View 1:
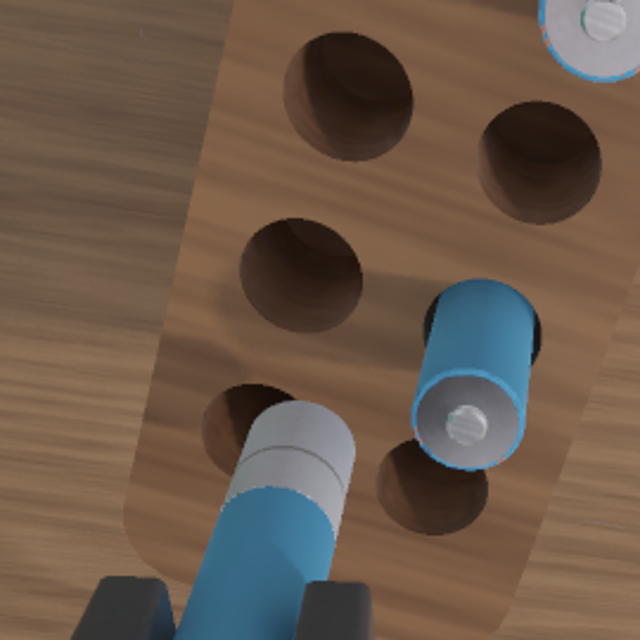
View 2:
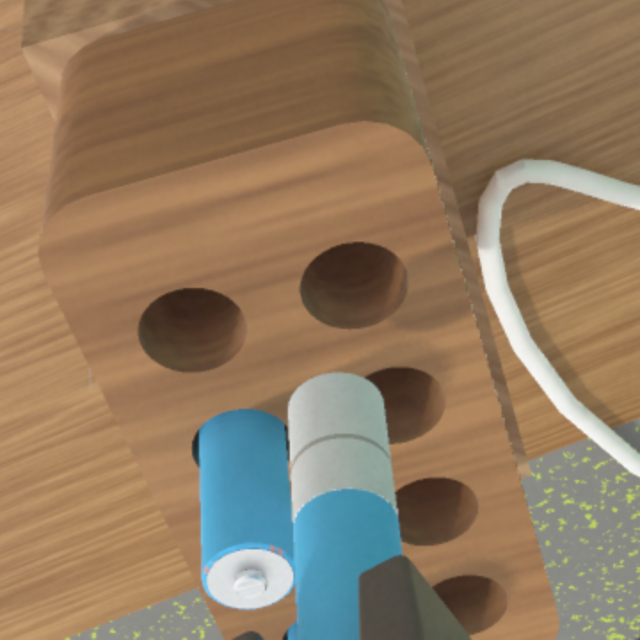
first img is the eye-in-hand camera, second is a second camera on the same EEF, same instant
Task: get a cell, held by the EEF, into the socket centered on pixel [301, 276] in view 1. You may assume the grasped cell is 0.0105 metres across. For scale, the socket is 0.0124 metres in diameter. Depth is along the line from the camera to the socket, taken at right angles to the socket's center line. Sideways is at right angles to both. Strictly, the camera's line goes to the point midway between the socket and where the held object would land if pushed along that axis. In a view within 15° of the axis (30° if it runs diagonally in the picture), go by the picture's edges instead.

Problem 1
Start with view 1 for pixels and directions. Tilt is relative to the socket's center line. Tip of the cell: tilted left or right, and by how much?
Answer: Left by 2°
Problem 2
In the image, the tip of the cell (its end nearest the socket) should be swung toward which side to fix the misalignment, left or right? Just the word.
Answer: right
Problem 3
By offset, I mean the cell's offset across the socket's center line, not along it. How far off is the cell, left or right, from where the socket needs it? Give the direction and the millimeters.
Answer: 6.6 mm right
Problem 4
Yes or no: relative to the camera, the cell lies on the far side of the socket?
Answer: Yes
